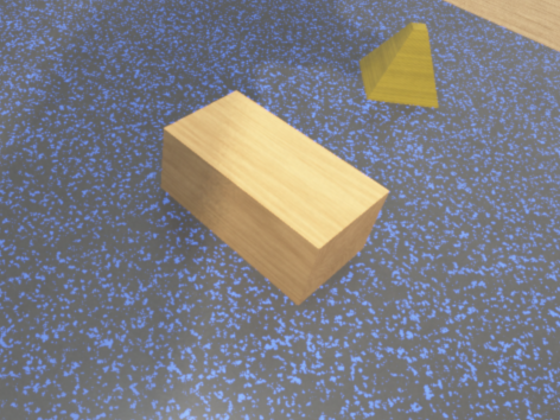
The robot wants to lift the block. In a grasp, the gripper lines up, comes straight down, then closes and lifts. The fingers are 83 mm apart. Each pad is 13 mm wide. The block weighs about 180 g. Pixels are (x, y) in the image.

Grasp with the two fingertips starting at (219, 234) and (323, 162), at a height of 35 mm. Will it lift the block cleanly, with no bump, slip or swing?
Yes.
